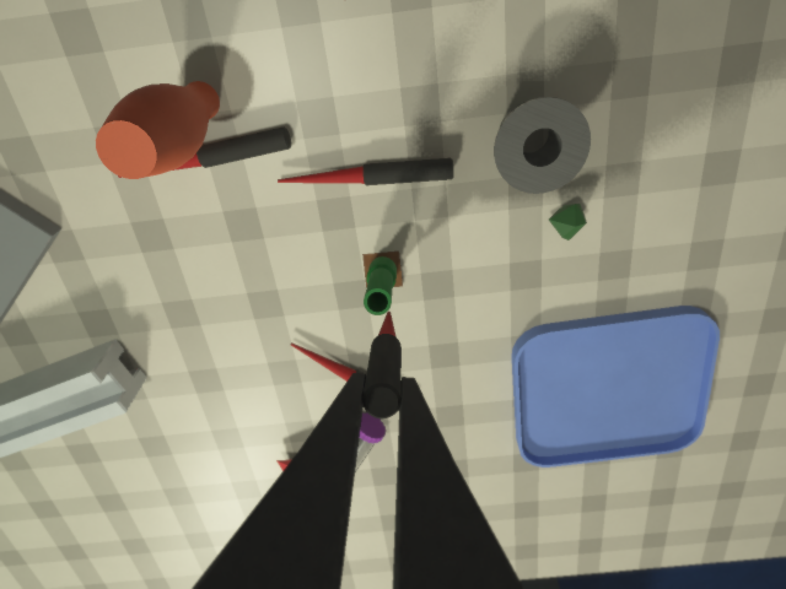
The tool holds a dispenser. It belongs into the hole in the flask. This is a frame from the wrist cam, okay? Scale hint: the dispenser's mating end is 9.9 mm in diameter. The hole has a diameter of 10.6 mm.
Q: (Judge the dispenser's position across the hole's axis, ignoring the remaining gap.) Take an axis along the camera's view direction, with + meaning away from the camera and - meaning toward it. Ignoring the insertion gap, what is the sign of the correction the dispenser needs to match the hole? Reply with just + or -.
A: -
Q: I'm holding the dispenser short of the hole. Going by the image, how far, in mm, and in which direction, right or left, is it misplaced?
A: 6.3 mm, right
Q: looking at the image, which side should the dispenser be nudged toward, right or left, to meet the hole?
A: left
